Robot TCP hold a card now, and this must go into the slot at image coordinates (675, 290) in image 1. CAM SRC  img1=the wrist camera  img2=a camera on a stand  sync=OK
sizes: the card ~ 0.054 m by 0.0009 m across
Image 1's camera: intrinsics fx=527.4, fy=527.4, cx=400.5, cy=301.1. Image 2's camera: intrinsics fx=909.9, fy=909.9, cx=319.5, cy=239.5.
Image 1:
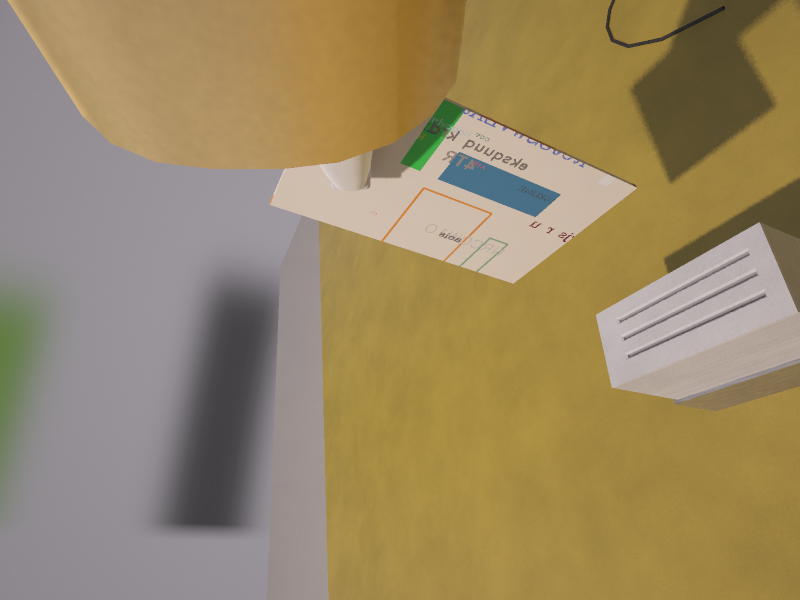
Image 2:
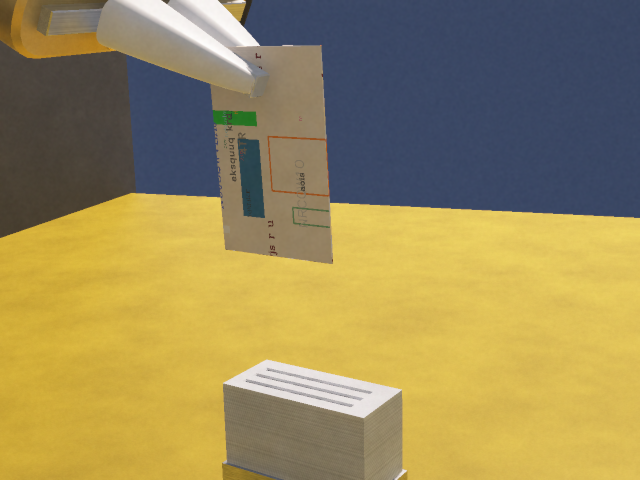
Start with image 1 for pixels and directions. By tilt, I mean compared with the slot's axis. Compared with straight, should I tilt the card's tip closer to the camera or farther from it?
Farther from the camera.
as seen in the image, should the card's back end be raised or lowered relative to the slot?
it should be lowered.
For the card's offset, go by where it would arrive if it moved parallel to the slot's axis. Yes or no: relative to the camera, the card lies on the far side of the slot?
No
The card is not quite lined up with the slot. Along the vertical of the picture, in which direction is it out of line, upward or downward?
Upward
